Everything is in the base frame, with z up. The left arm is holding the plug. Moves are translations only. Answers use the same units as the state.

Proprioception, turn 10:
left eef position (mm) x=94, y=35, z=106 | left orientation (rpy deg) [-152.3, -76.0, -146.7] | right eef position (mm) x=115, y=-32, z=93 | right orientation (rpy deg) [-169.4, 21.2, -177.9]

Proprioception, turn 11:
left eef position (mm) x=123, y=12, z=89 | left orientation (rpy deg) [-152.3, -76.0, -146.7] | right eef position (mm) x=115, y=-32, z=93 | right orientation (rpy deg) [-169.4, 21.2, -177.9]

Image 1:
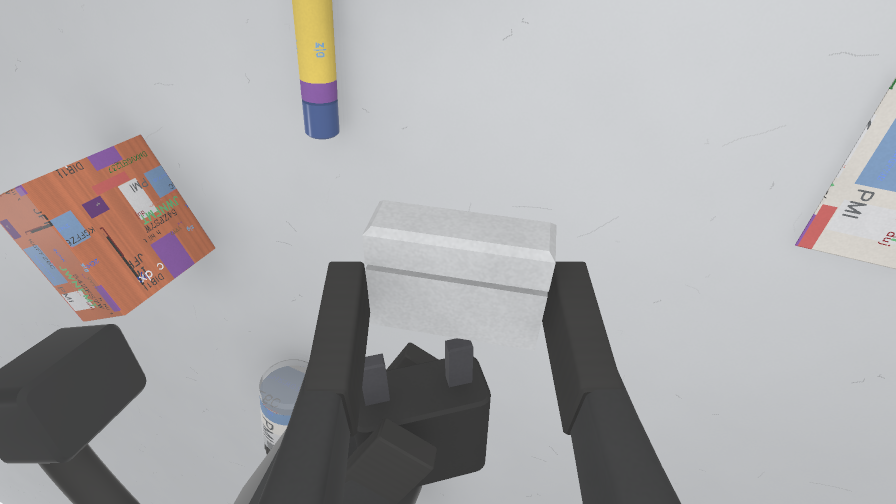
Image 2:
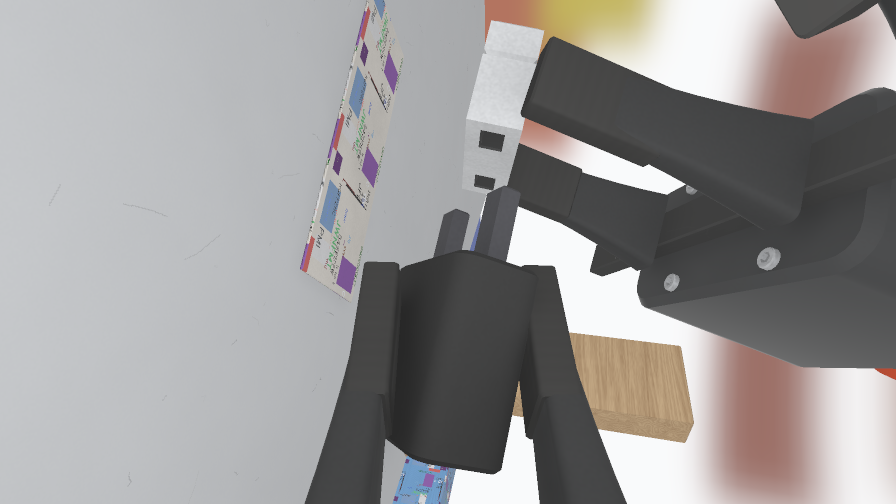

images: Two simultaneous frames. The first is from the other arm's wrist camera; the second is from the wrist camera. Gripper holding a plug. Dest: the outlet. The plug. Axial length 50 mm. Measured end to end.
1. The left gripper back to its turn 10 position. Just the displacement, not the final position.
x=-29, y=23, z=17
